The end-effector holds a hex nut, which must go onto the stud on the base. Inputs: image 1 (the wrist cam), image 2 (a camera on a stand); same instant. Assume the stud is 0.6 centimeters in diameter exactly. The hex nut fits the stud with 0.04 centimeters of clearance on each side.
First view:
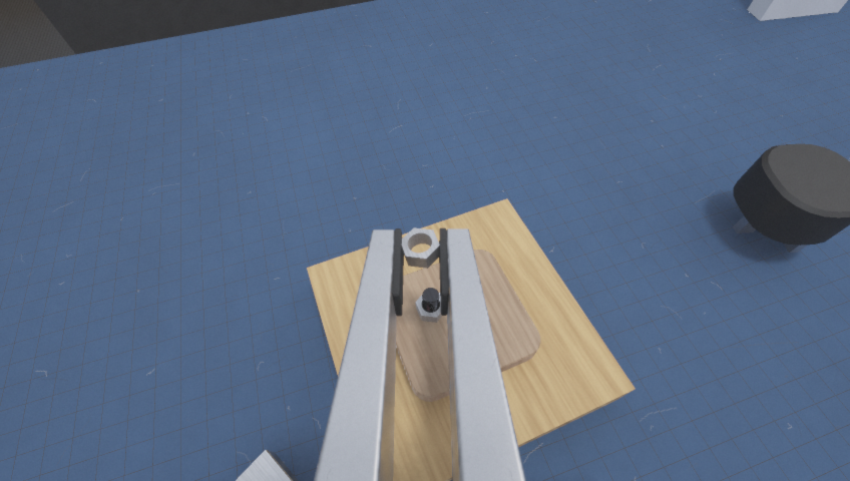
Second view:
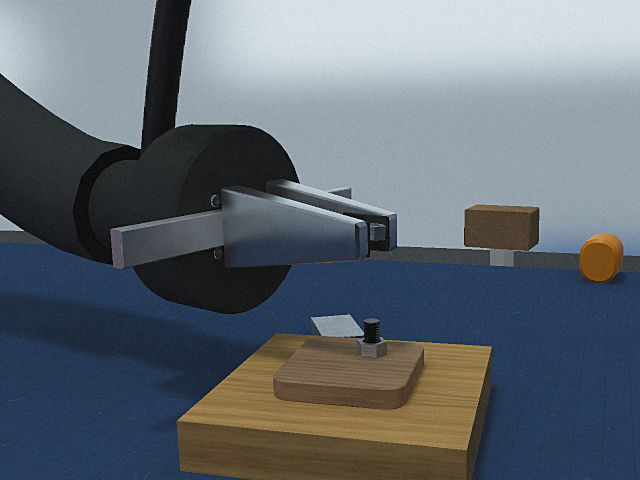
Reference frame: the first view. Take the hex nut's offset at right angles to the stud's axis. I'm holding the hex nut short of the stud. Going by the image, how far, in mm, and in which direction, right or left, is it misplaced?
2.5 mm, left

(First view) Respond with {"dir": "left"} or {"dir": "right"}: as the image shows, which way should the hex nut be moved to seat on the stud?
{"dir": "right"}

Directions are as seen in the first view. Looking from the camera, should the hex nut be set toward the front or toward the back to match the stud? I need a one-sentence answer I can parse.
It should be set toward the back.

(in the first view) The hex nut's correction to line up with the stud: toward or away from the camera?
Away

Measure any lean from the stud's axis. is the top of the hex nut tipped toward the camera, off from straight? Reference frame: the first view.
no

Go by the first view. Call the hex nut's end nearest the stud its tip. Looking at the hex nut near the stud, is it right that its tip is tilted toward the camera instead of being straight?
Yes

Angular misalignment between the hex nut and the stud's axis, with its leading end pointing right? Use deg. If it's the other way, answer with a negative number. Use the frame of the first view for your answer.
5.2

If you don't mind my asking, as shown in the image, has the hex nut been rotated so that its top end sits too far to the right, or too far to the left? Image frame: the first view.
Its top end sits 5.2° too far to the left.

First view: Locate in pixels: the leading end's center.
(421, 253)

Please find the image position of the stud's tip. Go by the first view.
(430, 294)

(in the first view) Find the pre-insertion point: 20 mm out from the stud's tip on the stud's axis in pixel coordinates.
(430, 265)

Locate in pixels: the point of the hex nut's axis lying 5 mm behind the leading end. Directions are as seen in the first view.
(419, 243)

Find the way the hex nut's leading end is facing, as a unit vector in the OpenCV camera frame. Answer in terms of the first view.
[0.11, 0.60, 0.80]

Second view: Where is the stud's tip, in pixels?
(371, 320)

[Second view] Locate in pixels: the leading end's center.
(370, 238)

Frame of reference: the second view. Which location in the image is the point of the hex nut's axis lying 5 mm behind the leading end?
(371, 224)

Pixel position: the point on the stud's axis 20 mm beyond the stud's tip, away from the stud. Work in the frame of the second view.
(370, 267)

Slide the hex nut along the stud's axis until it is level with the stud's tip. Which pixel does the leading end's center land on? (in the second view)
(371, 318)

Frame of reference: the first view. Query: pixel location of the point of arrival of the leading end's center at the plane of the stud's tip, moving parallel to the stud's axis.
(423, 299)
